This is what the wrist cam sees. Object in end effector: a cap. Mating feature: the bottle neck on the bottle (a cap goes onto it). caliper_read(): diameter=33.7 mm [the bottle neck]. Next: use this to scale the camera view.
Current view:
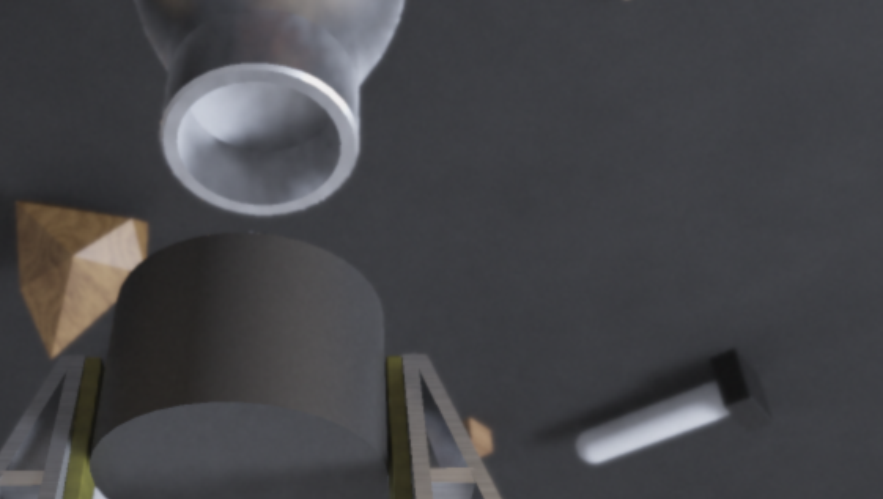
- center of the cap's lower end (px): [250, 319]
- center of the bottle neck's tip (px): [259, 147]
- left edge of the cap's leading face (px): [116, 310]
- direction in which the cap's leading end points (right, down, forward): [0.01, -0.81, 0.59]
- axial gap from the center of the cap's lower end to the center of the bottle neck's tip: 39.4 mm
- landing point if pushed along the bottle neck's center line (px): [261, 134]
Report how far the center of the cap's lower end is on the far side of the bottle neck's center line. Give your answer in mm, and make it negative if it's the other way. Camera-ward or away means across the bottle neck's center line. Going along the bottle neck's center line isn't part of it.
-3.0
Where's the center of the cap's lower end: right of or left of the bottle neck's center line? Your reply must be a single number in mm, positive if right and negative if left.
0.1
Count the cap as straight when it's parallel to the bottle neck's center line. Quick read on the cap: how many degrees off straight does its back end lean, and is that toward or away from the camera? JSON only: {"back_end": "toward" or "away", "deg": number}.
{"back_end": "away", "deg": 2}
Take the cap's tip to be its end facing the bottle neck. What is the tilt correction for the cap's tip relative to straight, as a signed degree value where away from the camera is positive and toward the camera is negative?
+2°
